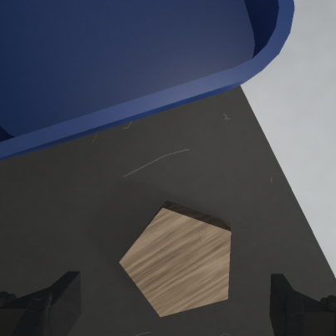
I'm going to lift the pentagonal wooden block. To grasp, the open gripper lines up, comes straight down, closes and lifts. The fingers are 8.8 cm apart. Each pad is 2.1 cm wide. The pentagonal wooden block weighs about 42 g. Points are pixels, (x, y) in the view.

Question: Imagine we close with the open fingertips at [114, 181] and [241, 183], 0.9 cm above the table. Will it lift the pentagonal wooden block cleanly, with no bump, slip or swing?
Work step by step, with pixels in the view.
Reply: Way in: clear.
Between the pads: nothing. They close 0.5 cm to the side of it.
Answer: No.
